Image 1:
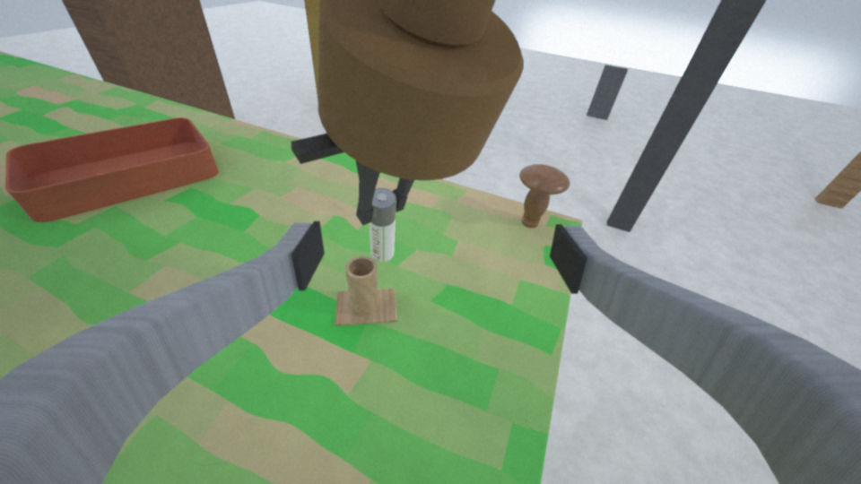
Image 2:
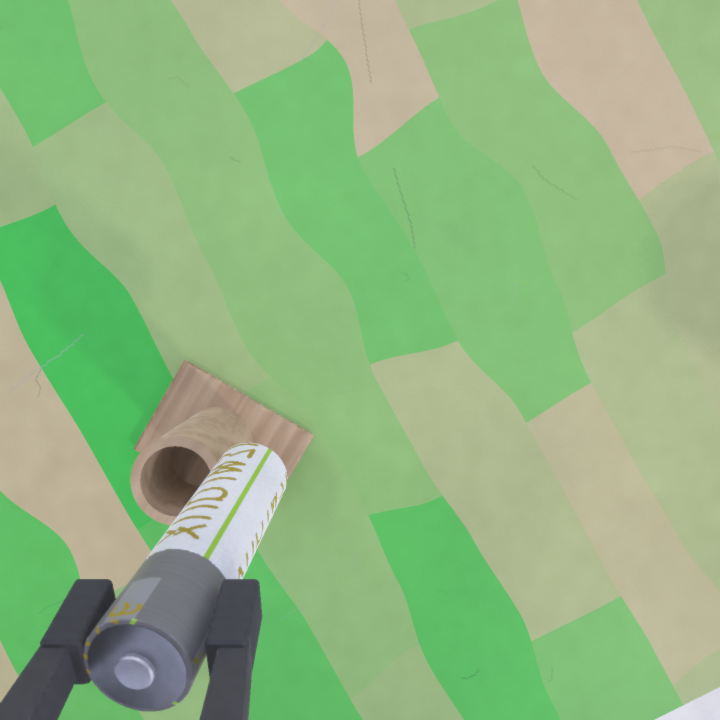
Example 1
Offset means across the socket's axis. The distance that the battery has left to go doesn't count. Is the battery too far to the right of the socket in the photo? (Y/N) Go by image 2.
Y

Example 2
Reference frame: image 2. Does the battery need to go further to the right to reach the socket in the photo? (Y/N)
N

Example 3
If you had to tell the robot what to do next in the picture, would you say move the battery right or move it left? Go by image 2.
I'd say move it left.

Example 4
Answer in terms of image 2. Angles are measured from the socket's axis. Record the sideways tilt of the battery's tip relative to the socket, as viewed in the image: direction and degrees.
Right, 7°

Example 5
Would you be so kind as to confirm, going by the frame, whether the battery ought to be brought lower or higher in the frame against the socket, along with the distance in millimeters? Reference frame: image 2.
Lower, 2.6 mm

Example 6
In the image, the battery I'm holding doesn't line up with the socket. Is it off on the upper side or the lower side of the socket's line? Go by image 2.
upper

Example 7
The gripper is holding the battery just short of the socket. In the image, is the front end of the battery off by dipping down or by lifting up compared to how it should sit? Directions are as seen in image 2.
up
